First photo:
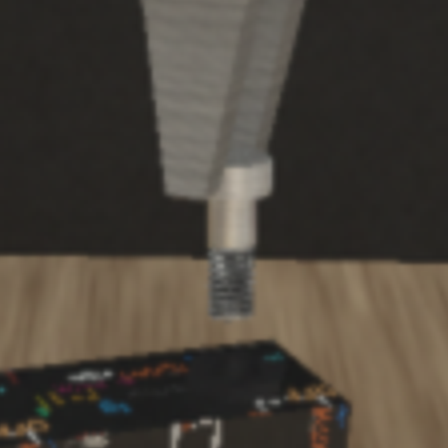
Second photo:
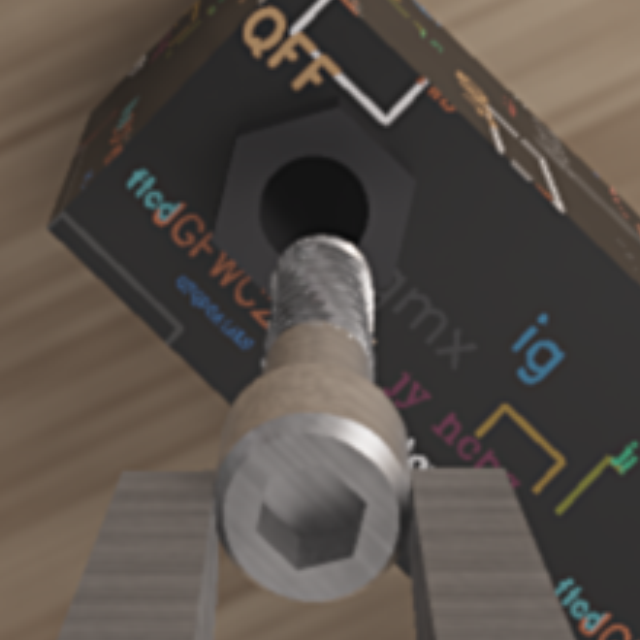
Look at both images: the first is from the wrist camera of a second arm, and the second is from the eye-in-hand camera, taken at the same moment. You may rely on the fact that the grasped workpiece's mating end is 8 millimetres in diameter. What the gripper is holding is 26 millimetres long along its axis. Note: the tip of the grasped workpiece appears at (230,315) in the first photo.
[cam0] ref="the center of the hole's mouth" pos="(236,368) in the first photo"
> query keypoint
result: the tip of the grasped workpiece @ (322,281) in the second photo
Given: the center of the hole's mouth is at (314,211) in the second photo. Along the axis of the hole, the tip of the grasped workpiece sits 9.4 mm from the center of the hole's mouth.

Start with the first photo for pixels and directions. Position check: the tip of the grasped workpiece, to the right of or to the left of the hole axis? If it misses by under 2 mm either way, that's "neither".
neither
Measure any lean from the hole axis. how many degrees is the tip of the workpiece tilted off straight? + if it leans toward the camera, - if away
+4°
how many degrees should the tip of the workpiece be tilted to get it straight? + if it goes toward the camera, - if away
-4°
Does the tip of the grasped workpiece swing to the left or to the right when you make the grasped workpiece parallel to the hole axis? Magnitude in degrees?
3° left
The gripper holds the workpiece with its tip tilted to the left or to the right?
The tip is tilted to the right.
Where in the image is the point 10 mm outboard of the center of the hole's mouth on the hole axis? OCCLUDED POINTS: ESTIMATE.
(240,311)
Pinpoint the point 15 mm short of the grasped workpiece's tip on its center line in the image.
(231,224)
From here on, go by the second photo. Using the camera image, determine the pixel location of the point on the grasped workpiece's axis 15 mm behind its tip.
(316,403)
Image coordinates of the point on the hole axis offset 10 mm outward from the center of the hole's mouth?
(315,266)
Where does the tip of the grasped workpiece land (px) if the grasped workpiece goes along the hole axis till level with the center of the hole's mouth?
(320,228)
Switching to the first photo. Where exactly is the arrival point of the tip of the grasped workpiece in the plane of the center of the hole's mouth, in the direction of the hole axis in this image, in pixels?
(226,368)
